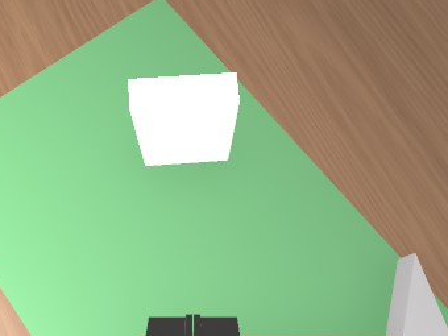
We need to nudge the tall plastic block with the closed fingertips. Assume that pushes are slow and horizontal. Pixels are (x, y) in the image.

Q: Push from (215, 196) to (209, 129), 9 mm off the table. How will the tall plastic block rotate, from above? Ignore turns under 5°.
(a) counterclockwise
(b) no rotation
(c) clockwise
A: a
